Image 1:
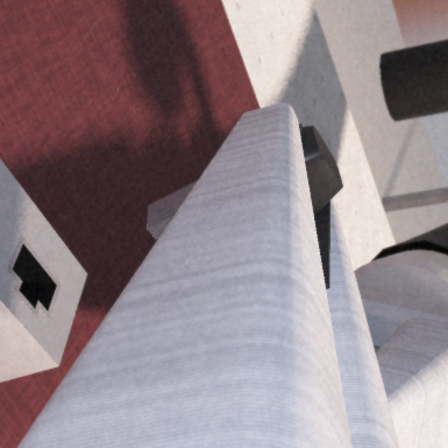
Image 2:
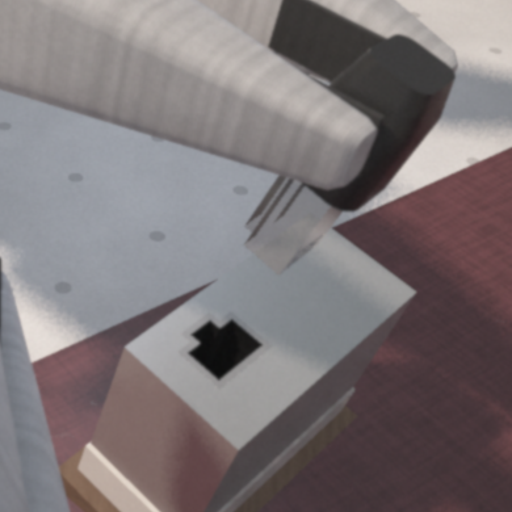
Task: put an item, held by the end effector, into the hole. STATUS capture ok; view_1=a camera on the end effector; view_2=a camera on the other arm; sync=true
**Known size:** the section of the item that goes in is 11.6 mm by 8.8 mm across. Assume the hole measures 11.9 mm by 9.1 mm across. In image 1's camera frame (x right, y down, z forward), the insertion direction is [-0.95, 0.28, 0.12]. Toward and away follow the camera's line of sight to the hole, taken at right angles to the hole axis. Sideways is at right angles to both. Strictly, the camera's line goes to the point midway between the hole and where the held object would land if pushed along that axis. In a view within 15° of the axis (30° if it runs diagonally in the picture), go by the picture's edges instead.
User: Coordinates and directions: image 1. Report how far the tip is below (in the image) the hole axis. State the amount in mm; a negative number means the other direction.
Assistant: 0
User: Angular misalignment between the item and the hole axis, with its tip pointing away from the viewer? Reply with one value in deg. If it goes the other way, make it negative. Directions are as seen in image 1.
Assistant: 0
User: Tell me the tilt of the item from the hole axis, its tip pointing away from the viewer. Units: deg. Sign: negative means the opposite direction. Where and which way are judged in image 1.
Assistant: 0
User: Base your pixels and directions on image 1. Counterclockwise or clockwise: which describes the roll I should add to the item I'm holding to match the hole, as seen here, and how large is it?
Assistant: Clockwise, 3°.
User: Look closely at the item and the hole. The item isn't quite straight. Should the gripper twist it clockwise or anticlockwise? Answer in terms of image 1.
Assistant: clockwise
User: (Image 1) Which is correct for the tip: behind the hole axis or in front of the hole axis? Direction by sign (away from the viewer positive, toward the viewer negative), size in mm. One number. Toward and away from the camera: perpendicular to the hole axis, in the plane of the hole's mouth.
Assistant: +1
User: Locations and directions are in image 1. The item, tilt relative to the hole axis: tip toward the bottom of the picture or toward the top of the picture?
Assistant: Down
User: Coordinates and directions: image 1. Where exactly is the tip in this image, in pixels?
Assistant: [164, 237]
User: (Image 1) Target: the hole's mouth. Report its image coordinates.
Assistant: [35, 277]
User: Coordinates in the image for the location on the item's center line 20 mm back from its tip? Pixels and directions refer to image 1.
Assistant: [259, 190]
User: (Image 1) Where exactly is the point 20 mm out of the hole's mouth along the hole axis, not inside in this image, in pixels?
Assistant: [132, 249]
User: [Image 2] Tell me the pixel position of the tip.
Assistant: [280, 245]
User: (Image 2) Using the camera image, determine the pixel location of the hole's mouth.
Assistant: [225, 349]
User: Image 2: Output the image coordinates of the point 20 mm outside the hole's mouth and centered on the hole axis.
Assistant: [263, 270]
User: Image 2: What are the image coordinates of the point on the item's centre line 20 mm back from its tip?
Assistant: [352, 146]
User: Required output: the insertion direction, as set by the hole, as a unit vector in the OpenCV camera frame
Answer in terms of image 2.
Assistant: [-0.15, 0.66, 0.73]
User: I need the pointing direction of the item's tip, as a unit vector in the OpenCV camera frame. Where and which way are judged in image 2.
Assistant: [-0.31, 0.65, 0.69]
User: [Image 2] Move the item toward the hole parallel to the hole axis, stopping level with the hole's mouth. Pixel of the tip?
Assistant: [229, 352]
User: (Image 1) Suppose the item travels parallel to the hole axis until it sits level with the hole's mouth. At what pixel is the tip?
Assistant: [36, 274]
